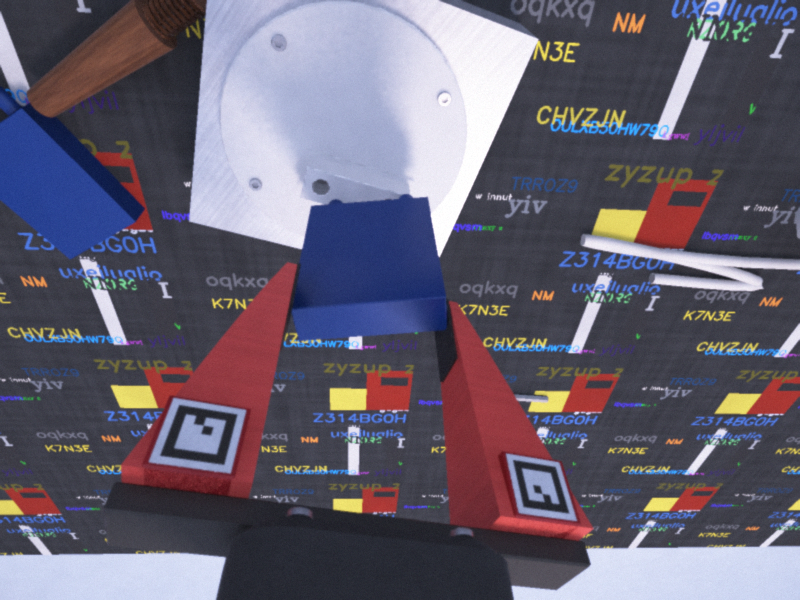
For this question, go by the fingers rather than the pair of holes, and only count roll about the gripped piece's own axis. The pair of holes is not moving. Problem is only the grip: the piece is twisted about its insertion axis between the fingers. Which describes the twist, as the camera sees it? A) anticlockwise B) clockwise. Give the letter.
A

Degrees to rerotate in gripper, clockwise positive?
+22°

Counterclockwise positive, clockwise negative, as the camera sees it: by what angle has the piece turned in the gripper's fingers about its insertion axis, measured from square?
22°

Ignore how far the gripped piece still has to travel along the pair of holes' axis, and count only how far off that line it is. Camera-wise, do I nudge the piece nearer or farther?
nearer

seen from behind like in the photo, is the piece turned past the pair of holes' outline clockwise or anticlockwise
anticlockwise

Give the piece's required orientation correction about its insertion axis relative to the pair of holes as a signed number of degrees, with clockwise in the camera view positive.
22°

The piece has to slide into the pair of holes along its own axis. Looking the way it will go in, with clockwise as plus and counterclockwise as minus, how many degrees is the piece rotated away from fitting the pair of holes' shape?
-22°

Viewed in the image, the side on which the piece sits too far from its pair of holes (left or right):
Right
